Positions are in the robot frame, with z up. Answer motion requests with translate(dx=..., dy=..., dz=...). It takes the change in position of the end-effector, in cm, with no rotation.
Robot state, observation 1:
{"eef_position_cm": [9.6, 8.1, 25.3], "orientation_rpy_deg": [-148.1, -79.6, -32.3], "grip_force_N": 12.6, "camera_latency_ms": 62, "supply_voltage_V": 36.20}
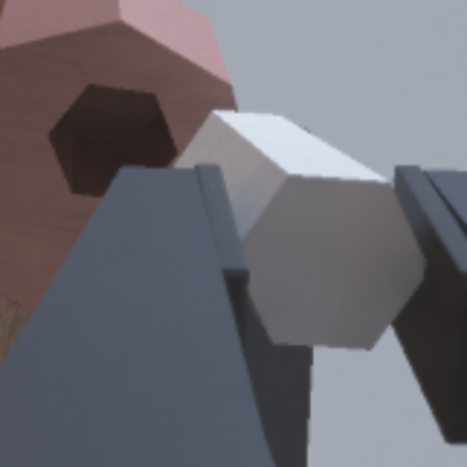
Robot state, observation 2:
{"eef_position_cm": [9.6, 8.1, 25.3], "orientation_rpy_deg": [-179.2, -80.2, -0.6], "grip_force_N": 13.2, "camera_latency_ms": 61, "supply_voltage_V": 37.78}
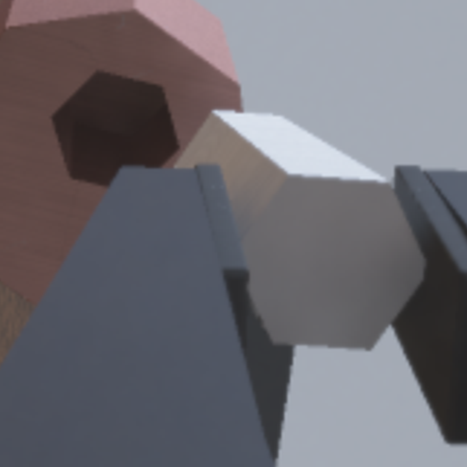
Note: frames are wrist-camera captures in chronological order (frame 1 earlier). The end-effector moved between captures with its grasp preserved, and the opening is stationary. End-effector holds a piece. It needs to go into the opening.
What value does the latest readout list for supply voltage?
37.78 V
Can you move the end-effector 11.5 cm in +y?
translate(dx=0.0, dy=11.5, dz=0.0)
